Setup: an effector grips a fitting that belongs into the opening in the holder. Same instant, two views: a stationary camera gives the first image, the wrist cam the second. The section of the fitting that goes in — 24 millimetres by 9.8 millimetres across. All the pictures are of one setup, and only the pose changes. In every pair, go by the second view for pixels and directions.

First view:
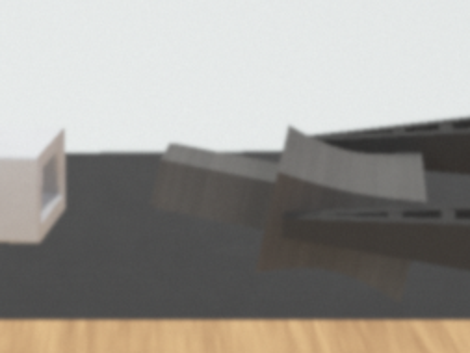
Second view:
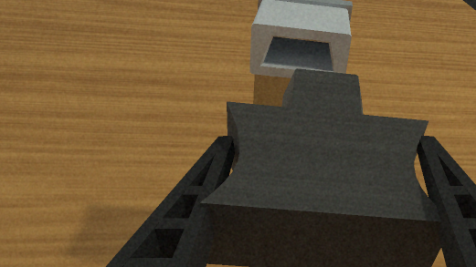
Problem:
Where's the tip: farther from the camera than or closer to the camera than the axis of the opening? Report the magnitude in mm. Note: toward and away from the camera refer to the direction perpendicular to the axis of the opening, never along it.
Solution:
Closer, 0.8 mm
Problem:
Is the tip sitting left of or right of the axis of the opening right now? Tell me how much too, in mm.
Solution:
Right, 8.6 mm
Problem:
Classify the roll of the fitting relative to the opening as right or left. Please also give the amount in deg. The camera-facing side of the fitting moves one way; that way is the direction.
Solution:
0°
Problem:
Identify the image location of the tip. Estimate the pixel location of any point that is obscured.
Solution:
(324, 84)
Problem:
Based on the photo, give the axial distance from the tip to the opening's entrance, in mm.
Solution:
22.5 mm

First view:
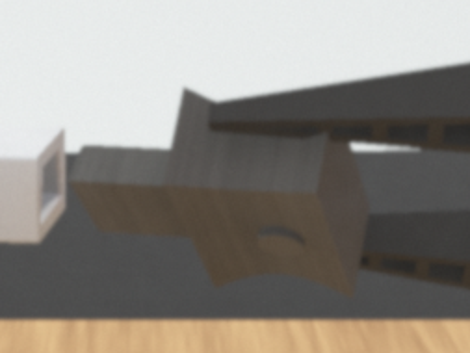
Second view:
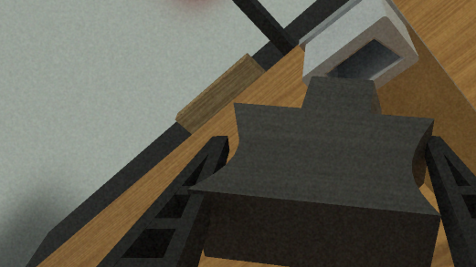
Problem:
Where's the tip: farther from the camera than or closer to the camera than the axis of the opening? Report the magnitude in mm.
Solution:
Farther, 2.4 mm
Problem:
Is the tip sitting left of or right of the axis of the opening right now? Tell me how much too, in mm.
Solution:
Left, 5.9 mm
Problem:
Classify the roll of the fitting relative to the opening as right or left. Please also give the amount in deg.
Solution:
Right, 39°
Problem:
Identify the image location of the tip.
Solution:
(342, 91)
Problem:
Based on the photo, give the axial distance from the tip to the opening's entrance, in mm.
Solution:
8.9 mm

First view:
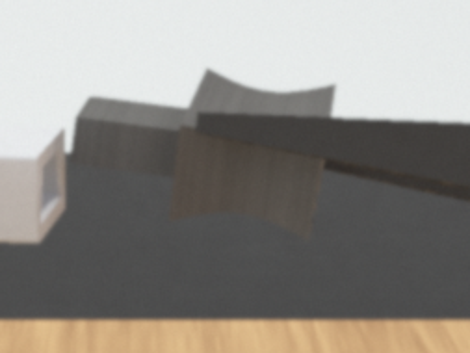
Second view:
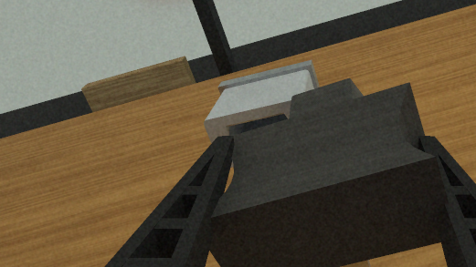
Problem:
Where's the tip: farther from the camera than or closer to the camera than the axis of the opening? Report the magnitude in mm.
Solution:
Closer, 17.8 mm
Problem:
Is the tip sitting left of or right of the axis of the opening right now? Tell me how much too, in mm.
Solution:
Right, 17.4 mm
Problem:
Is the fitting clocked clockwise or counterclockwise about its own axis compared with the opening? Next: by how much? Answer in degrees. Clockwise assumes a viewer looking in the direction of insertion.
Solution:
Counterclockwise, 5°
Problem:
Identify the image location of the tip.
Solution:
(326, 99)
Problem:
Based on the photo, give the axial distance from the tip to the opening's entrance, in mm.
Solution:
2.3 mm

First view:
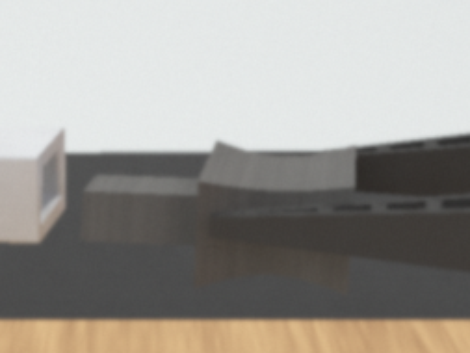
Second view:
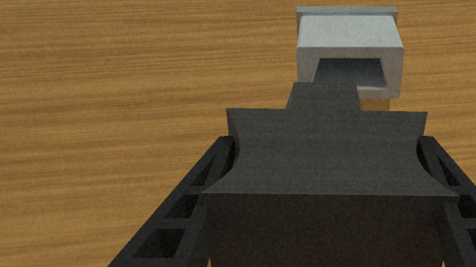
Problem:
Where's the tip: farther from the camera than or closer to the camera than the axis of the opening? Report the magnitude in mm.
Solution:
Farther, 2.4 mm
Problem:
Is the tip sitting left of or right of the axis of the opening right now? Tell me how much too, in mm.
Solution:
Left, 8.1 mm
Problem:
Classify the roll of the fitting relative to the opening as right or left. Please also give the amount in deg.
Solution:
Right, 2°
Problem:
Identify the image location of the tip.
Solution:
(324, 96)
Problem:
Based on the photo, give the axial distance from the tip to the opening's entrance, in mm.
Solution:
9.4 mm

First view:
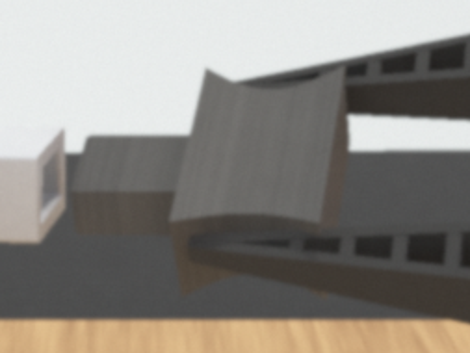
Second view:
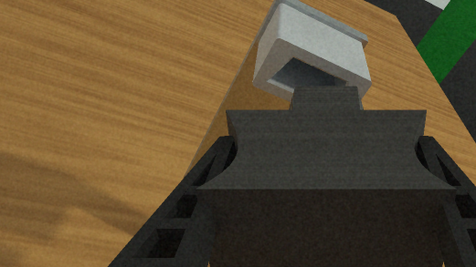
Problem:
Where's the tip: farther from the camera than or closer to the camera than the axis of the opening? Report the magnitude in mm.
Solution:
Farther, 2.5 mm
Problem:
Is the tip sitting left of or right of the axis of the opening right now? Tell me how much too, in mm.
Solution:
Right, 3.8 mm
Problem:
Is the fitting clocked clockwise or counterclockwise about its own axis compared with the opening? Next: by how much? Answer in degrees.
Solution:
Counterclockwise, 29°
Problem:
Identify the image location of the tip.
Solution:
(326, 99)
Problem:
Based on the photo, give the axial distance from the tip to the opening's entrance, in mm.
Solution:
5.8 mm
